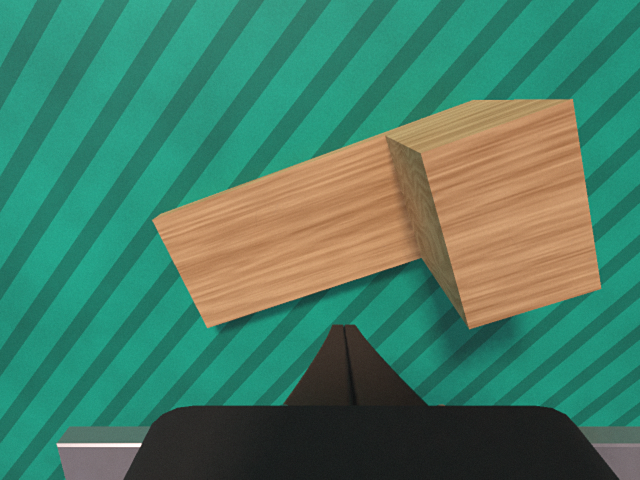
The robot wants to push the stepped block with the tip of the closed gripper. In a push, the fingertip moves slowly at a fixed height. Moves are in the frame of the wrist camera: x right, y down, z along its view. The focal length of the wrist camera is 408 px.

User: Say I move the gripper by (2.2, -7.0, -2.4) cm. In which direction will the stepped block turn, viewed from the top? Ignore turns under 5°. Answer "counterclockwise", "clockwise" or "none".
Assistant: clockwise

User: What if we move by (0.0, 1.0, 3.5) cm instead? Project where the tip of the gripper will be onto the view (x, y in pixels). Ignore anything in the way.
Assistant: (339, 338)

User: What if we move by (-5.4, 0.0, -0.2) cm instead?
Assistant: (195, 335)

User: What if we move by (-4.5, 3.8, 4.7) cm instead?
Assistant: (245, 388)
